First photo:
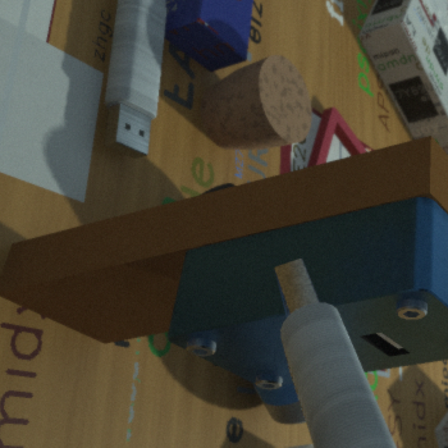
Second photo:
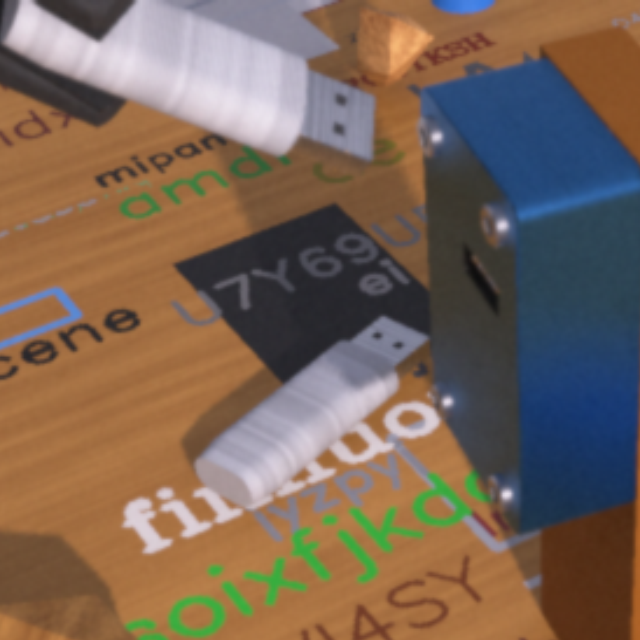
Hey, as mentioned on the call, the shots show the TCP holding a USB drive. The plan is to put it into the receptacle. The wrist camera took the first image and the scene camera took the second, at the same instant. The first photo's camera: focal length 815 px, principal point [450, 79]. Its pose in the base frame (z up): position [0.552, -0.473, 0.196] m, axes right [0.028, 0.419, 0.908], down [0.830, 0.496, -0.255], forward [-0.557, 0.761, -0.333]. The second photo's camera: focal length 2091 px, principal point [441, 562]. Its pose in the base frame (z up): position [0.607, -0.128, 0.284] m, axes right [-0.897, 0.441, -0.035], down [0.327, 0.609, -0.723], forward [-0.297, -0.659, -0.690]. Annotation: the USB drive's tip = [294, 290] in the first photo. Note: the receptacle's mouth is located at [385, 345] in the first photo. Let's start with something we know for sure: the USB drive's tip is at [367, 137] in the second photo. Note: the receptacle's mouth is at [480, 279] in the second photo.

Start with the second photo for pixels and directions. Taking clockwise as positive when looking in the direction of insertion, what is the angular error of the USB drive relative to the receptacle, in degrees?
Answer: 25°
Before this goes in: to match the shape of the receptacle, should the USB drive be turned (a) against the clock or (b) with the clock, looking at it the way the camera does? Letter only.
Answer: a
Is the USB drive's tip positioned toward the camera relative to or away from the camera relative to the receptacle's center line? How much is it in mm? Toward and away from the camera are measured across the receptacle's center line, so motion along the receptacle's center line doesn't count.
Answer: 26.8 mm away
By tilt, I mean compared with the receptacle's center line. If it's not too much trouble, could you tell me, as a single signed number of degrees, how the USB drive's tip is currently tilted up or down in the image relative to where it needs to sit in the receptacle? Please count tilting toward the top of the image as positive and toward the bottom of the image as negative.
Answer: -32°
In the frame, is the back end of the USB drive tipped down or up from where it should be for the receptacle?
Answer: up
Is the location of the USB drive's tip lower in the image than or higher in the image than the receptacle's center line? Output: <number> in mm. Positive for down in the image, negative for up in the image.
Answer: -22.6
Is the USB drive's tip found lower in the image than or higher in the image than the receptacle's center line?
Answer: higher
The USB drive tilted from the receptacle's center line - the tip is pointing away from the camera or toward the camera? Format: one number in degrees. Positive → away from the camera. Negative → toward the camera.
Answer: 11
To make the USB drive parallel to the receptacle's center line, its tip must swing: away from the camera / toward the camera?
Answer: toward
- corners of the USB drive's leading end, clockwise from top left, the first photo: [273, 266], [301, 256], [314, 312], [287, 322]
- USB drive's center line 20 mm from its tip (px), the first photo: [328, 381]
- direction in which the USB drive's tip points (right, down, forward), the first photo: [-0.39, -0.43, 0.82]
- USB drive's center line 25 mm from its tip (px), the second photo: [209, 74]
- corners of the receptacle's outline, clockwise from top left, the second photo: [462, 240], [498, 290], [498, 319], [463, 269]
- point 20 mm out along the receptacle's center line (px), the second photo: [339, 317]
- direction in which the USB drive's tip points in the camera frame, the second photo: [0.86, 0.26, 0.44]
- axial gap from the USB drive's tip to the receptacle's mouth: 3.1 mm
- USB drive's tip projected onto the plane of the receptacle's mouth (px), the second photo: [387, 132]
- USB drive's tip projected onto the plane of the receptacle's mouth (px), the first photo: [296, 271]
